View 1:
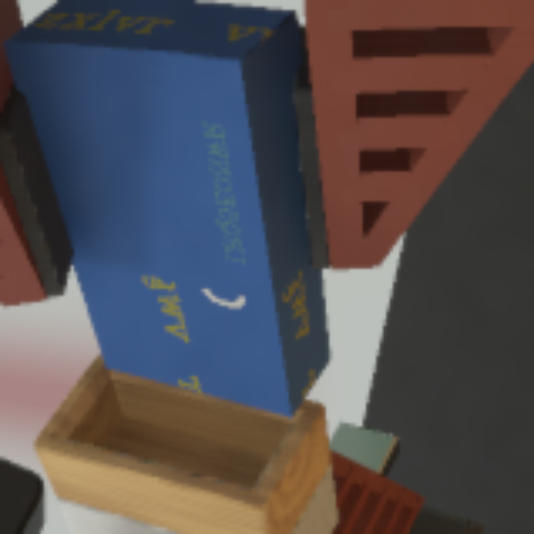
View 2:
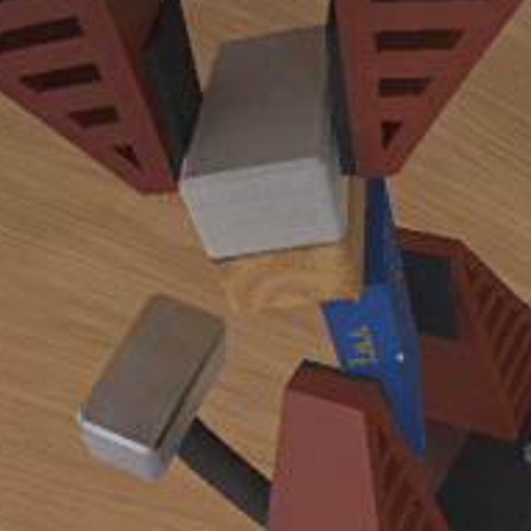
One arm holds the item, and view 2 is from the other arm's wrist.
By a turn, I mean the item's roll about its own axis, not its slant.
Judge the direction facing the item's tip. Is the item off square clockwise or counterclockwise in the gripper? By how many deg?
counterclockwise, 26.1 degrees
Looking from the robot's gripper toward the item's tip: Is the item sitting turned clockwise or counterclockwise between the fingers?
clockwise
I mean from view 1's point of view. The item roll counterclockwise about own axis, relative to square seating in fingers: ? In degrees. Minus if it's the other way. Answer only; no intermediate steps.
-26.1
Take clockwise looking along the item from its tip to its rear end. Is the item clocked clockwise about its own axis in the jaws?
no
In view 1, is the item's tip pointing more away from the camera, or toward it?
away
